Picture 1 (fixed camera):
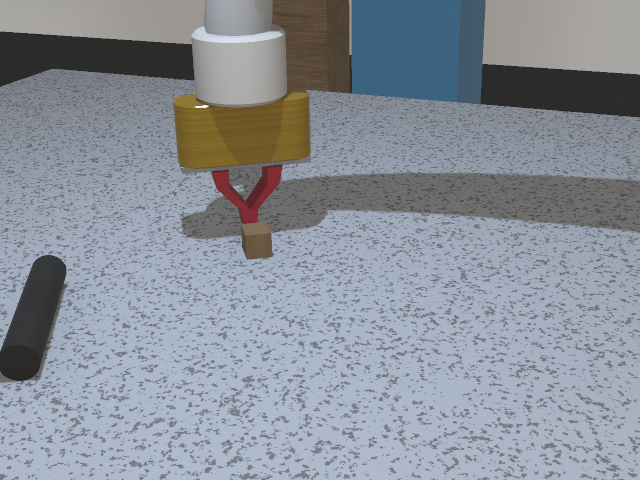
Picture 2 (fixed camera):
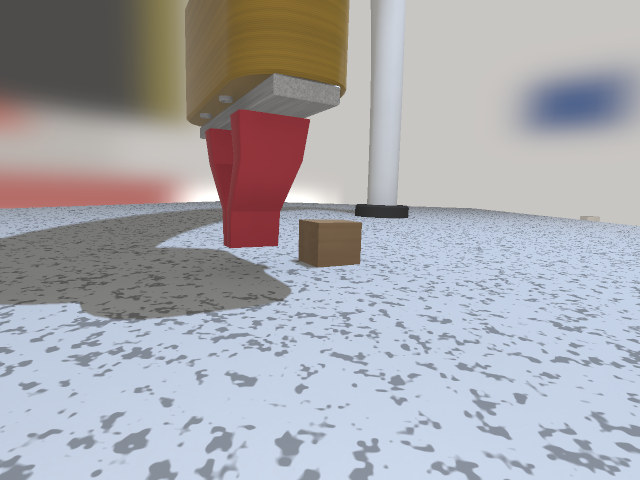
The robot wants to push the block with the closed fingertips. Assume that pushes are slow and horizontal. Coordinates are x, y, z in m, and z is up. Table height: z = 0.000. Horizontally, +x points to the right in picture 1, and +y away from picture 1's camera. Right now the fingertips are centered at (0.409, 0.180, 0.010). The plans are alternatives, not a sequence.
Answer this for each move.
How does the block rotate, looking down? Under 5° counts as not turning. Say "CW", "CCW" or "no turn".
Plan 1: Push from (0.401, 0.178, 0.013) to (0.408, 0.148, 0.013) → CCW
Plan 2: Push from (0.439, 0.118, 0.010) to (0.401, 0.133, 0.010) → CW
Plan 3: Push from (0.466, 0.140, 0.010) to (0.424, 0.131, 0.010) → CW
